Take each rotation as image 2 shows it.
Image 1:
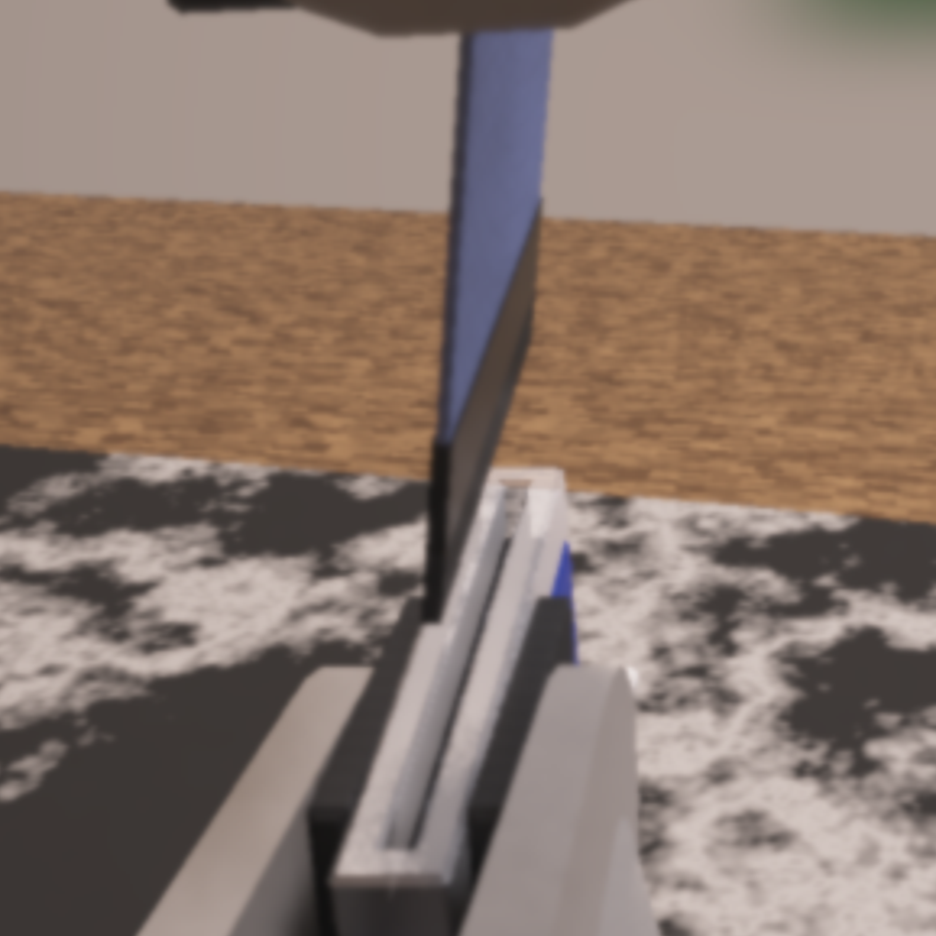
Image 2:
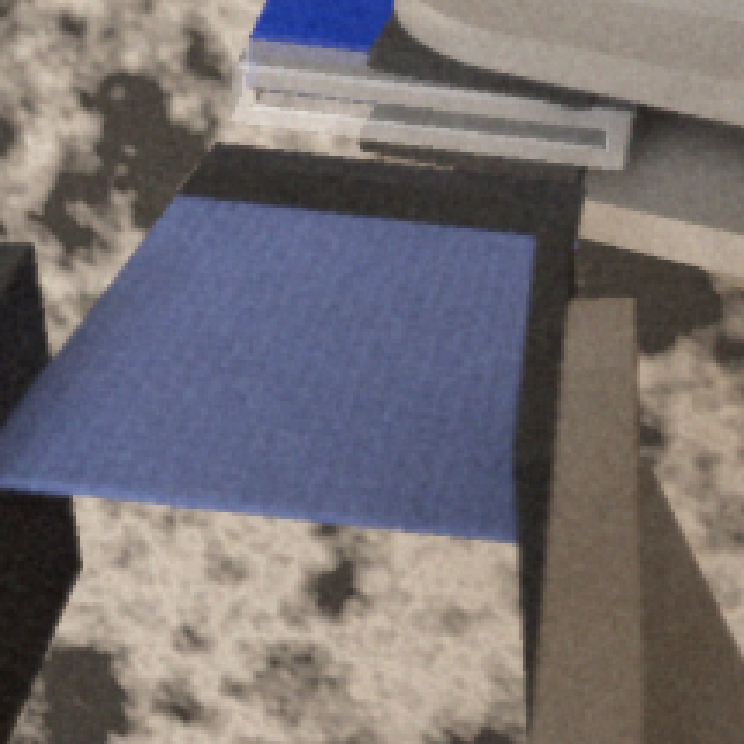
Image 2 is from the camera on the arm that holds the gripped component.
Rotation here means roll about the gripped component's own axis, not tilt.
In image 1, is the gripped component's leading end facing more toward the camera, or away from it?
Away

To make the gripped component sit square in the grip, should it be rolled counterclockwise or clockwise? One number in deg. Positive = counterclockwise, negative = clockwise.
8

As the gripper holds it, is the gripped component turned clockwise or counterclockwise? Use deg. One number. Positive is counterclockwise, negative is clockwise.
-8
